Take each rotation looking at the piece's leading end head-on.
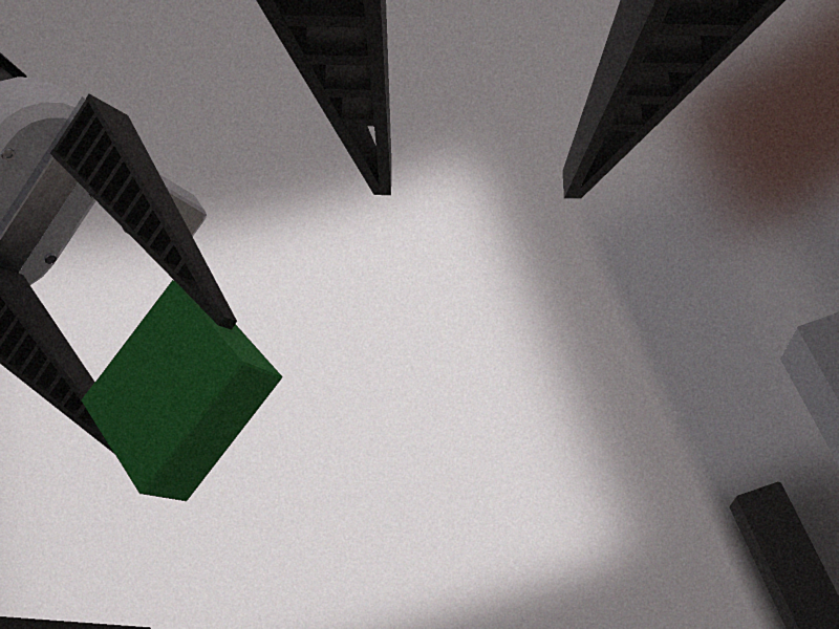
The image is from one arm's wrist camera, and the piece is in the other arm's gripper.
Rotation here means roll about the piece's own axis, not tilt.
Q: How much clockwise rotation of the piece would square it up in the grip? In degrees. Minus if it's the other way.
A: -3
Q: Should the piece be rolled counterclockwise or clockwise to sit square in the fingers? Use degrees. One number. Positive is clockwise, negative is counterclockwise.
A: -3
